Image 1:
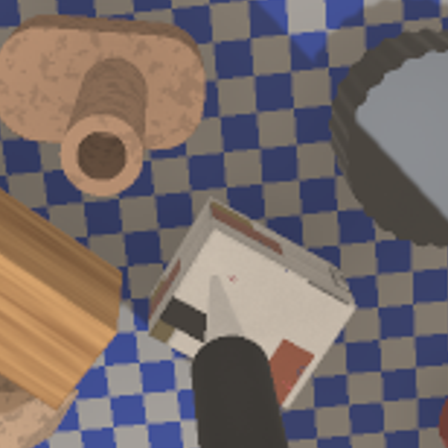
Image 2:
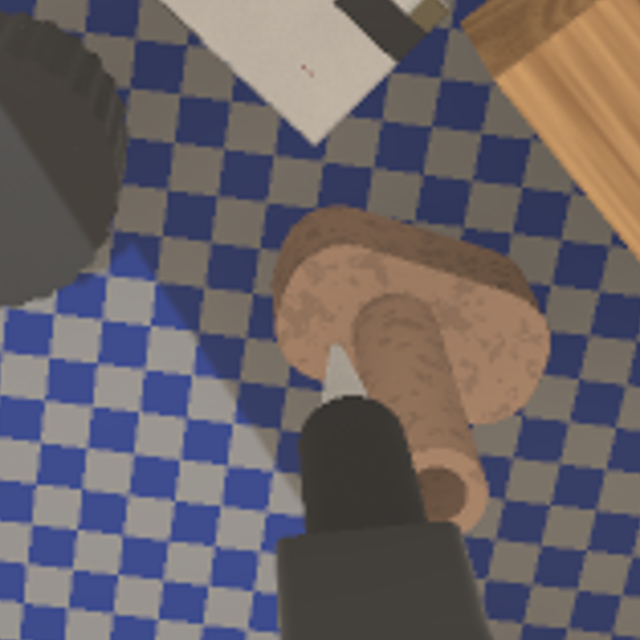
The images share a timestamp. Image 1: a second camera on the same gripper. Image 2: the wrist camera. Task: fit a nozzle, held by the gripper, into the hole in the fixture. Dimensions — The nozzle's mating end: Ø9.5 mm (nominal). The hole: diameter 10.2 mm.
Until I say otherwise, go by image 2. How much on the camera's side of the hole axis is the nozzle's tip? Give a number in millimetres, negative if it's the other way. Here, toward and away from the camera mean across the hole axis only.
31.2

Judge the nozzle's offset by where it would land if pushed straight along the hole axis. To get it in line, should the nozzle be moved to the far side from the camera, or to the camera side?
To the far side from the camera, 31.2 mm.

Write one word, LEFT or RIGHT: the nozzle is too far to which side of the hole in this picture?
LEFT

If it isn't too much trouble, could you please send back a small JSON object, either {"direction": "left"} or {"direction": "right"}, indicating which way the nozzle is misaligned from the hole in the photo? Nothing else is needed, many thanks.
{"direction": "left"}

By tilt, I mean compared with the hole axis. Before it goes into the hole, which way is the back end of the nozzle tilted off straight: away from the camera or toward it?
The back end is tilted 5° toward the camera.

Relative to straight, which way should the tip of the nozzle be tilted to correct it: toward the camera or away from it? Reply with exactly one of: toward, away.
toward
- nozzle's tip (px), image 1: (214, 278)
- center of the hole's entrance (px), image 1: (101, 156)
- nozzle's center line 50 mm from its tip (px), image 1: (237, 413)
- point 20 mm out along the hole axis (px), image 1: (96, 184)
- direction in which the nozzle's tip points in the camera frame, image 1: [-0.02, -0.41, 0.91]
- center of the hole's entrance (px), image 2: (434, 495)
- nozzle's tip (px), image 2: (336, 350)
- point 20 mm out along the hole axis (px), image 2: (451, 564)
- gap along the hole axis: 7.2 mm
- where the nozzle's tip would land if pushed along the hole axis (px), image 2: (333, 330)
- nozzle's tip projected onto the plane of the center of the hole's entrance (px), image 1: (213, 266)

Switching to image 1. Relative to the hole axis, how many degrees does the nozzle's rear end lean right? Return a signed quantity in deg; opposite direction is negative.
2

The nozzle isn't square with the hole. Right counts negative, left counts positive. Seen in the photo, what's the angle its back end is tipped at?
-2°
